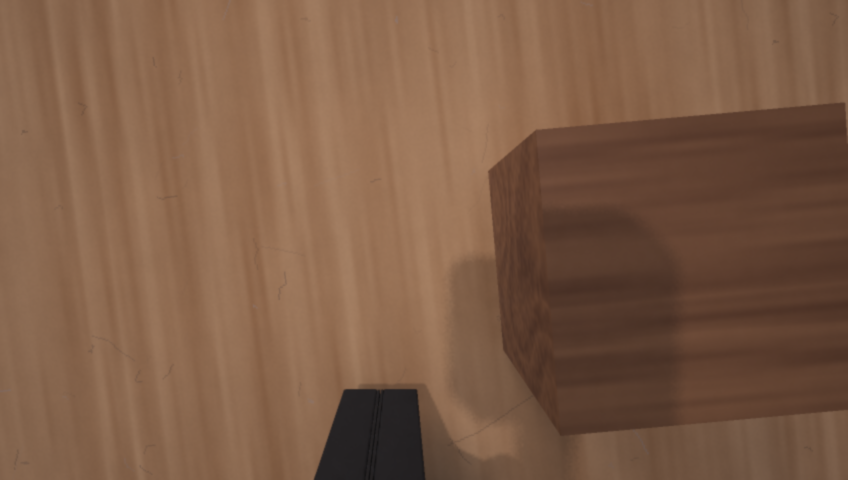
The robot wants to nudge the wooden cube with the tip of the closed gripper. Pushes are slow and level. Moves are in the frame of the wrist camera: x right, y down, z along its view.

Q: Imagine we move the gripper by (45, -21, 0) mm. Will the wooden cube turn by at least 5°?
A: Yes.
